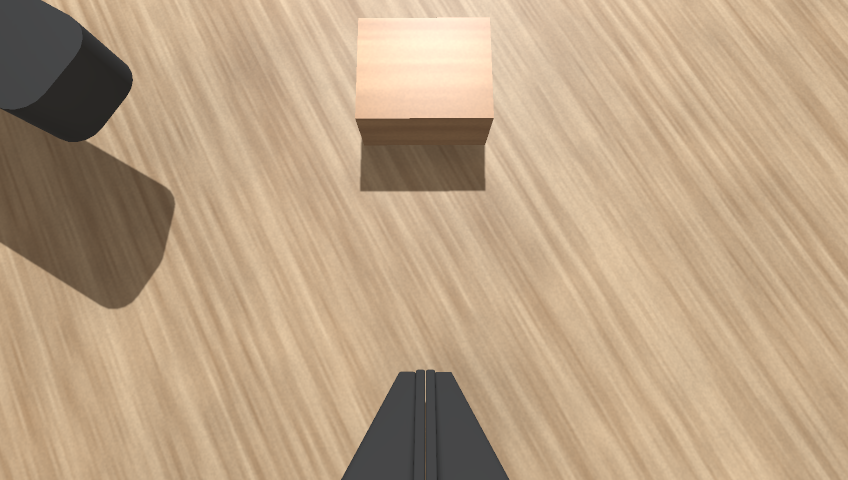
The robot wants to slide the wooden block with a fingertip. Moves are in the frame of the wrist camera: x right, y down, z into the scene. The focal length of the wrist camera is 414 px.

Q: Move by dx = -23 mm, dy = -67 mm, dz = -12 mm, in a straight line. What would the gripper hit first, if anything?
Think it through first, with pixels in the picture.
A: Path of the gripper's tip: (425, 386) to (317, 88)
Height above the table: 5 mm to 30 mm
Nothing is in the way.
Answer: Nothing

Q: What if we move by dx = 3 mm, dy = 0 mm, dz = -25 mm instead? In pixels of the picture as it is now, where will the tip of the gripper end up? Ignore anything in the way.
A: (441, 434)

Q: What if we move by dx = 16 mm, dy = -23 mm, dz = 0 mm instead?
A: (493, 291)
